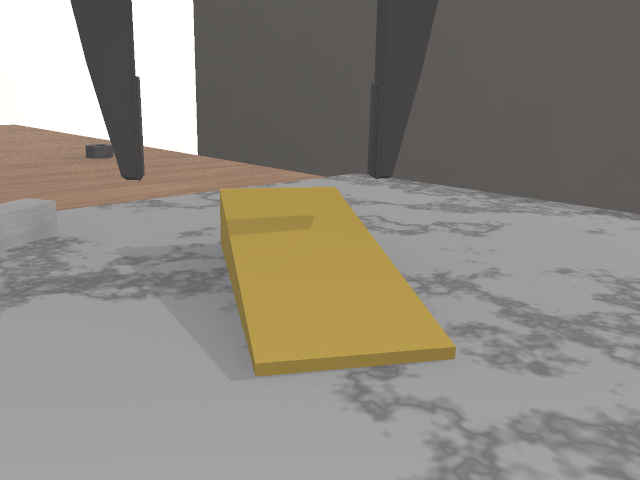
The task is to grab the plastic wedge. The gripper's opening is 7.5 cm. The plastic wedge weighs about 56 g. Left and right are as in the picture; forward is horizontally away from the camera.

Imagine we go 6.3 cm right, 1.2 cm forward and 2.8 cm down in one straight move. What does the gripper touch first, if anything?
The plastic wedge
